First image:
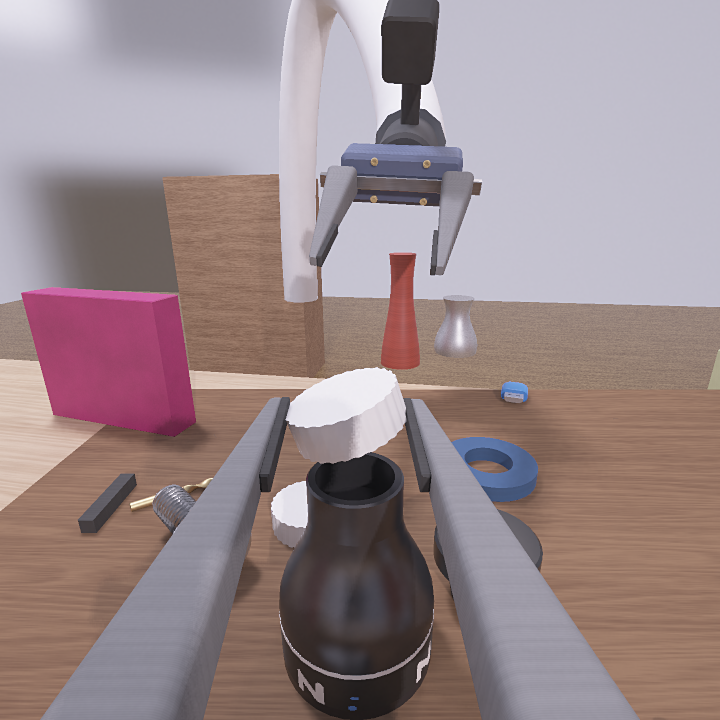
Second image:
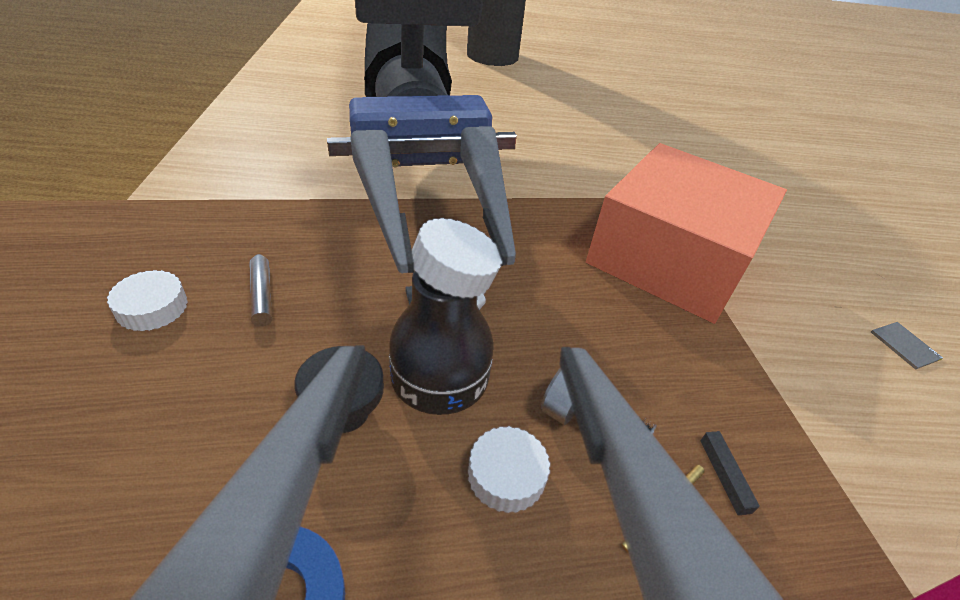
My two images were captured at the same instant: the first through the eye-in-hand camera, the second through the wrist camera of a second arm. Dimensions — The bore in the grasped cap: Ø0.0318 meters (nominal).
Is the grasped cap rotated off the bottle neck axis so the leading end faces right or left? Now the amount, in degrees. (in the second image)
Left, 17°
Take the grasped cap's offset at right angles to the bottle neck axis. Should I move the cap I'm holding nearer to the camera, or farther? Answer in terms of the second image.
I should move it farther.
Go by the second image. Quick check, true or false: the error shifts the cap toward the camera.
True
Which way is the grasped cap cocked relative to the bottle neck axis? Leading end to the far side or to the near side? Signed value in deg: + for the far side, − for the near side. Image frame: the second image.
-4
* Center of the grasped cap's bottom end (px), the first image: x=352, y=427
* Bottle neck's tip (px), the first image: x=355, y=475
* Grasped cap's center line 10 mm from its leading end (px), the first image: x=342, y=400
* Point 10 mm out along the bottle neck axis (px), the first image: x=354, y=446
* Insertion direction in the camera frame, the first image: [0.01, 0.94, 0.33]
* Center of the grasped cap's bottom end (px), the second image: x=451, y=267
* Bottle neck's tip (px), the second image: x=446, y=277
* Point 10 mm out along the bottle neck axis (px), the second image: x=447, y=259
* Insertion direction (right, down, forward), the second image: [-0.09, 0.72, 0.69]
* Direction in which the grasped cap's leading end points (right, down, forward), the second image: [-0.38, 0.71, 0.59]
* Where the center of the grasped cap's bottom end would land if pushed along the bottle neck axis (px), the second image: x=449, y=288
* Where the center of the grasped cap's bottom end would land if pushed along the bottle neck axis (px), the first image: x=353, y=461
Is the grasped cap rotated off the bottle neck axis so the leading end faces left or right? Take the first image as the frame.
Right
